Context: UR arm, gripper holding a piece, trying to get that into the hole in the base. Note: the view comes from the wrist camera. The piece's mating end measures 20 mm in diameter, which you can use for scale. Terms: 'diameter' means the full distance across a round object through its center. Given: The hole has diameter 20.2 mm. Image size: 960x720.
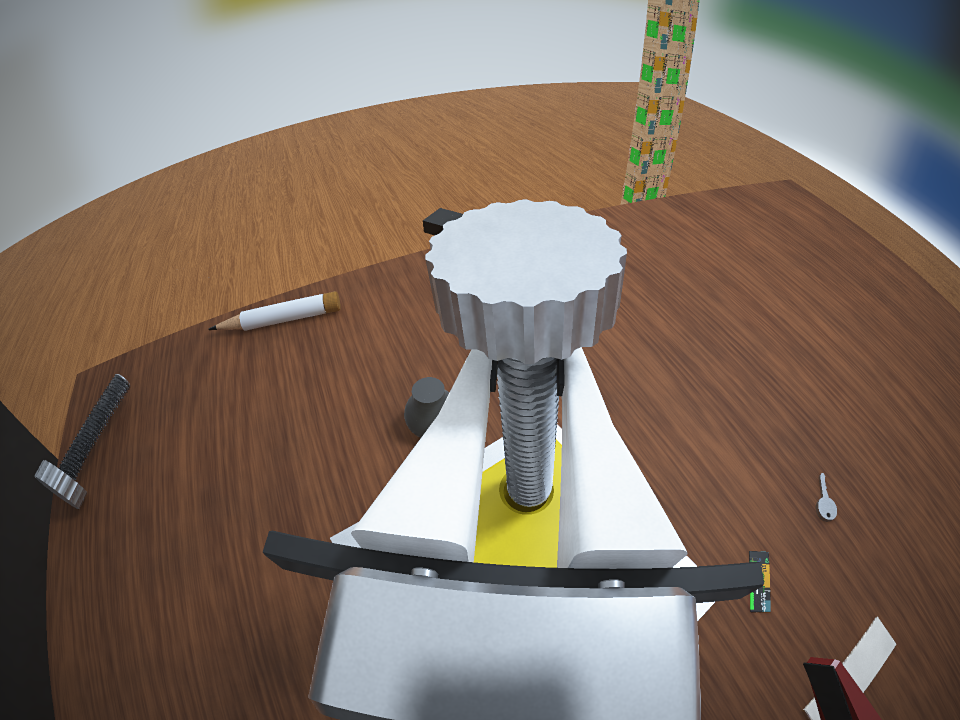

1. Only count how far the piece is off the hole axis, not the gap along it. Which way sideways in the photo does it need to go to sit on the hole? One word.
left
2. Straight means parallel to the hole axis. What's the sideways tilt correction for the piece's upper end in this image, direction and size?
Right, 4.4°
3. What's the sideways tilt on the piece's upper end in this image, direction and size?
Left, 4.4°
